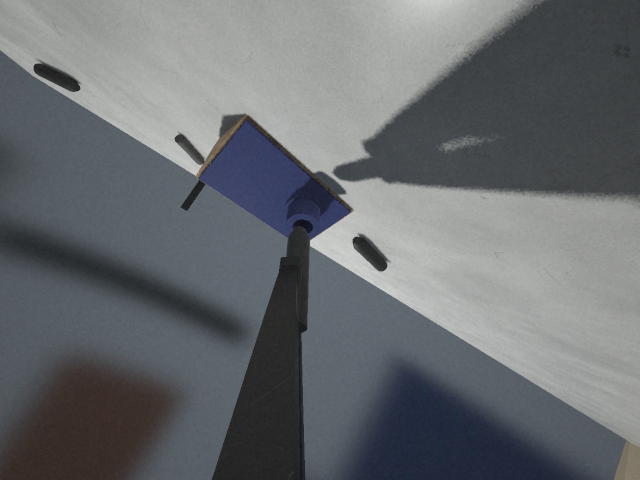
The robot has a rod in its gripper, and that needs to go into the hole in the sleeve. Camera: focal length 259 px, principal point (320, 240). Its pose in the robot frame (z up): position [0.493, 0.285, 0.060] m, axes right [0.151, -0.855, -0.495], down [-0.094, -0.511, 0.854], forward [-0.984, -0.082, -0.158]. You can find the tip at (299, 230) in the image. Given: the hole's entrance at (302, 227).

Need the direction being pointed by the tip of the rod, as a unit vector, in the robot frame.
[-0.61, 0.32, -0.73]
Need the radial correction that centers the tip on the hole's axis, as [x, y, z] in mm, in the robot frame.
[-4.5, -3.5, 2.3]
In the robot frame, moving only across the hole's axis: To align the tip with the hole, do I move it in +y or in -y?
-y
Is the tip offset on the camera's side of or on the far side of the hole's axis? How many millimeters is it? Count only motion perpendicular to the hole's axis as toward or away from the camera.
Camera's side, 5.8 mm
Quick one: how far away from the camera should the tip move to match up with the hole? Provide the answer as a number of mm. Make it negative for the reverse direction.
5.8
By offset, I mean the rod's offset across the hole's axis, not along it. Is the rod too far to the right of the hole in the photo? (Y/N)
N
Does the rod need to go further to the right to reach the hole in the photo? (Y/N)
Y
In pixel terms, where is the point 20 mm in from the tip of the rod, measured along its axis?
(297, 255)
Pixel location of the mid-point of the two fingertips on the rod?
(293, 275)
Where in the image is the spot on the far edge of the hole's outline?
(302, 234)
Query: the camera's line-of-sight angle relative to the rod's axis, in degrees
44.5°
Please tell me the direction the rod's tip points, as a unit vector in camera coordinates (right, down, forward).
[0.00, -0.73, 0.69]
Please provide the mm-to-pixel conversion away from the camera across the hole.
1.1
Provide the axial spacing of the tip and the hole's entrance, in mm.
9.1 mm
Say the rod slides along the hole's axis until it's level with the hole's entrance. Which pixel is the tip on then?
(300, 220)
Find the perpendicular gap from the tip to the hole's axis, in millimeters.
6.1 mm
